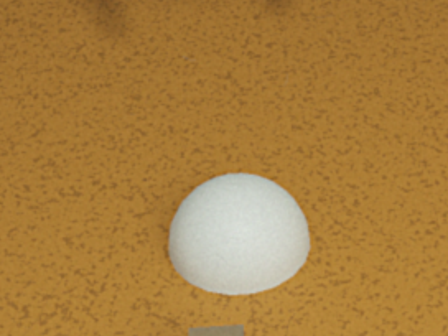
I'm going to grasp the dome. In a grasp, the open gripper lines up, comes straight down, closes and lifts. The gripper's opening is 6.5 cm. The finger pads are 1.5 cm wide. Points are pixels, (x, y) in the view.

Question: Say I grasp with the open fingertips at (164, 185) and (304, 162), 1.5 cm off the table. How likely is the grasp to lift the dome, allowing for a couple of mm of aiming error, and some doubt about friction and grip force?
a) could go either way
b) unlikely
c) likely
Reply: b
